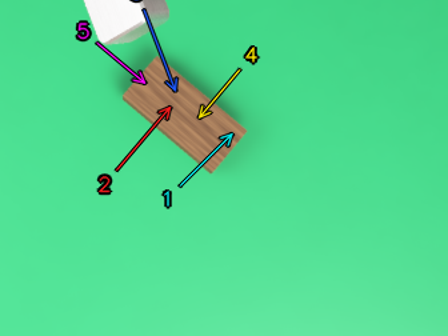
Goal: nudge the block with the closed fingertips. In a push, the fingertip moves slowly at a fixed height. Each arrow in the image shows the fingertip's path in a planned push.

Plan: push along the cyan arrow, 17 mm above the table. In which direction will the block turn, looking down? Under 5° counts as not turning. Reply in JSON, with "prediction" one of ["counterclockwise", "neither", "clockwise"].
{"prediction": "counterclockwise"}
